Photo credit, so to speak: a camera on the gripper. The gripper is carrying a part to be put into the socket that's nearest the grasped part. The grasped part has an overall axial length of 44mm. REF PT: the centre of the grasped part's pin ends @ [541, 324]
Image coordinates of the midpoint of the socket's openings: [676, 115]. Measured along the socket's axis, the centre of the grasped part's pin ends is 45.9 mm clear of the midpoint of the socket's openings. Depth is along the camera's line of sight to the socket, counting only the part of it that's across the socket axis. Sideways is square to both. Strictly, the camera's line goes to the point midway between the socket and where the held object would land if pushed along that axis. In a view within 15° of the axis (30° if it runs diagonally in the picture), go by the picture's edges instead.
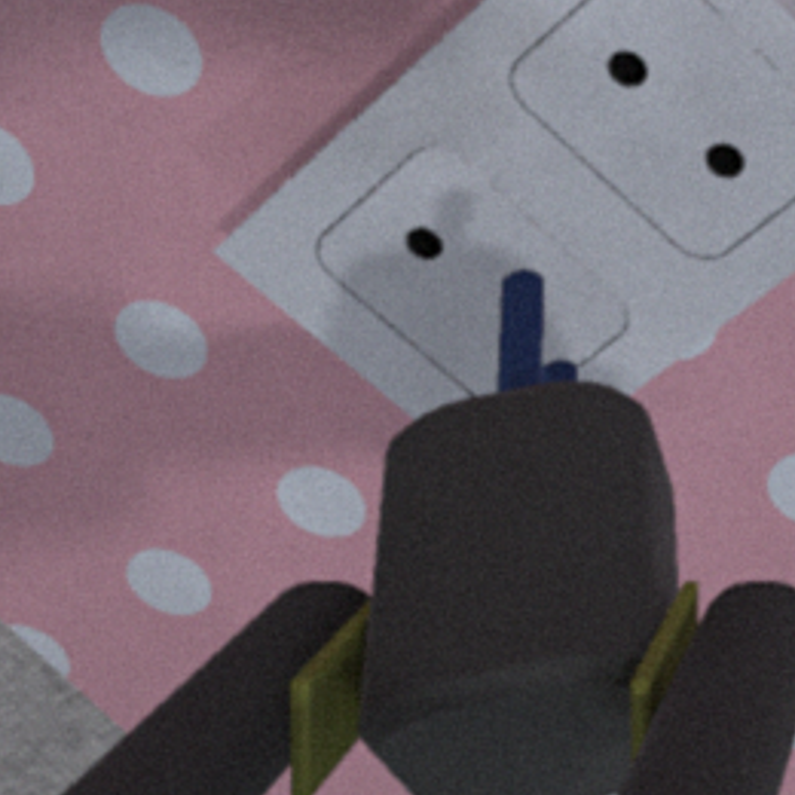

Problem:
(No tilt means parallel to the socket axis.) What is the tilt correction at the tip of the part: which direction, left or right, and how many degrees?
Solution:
Right, 27°
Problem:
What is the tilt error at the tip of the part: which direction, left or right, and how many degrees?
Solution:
Left, 27°
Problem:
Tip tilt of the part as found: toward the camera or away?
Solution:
As found, the tip is tilted 9° toward the camera.
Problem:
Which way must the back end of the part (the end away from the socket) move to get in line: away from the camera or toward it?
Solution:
Toward it
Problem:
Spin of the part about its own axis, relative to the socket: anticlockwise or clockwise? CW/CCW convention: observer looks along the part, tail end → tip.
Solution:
clockwise
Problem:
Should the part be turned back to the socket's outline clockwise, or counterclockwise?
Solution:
counterclockwise
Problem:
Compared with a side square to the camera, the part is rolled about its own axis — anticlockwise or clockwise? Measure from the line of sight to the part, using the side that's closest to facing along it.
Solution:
anticlockwise
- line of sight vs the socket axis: 36°
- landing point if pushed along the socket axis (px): [675, 114]
